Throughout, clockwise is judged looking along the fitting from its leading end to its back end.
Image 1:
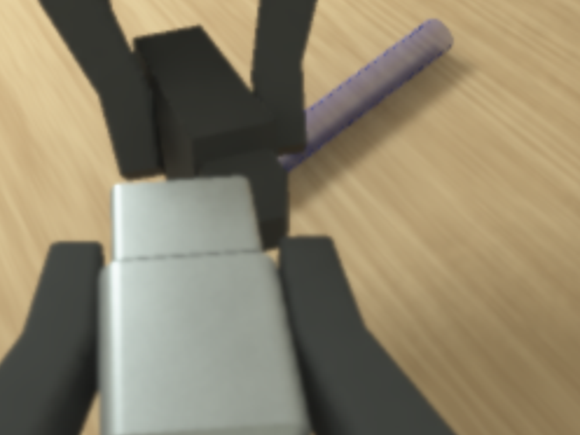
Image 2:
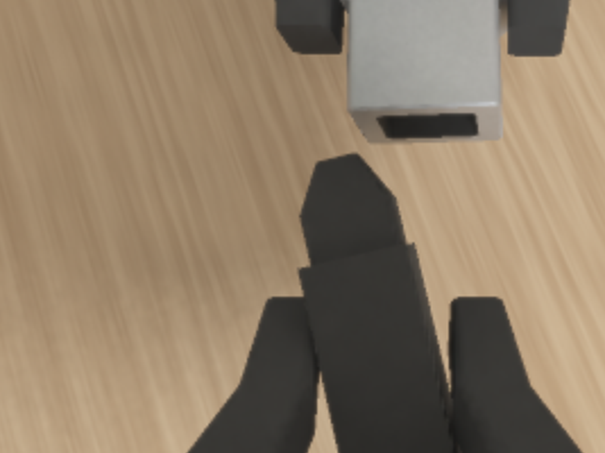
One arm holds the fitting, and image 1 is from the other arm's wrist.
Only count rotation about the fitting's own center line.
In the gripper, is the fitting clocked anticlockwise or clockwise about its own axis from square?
clockwise

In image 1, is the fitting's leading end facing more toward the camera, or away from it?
toward

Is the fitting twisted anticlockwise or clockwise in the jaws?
clockwise
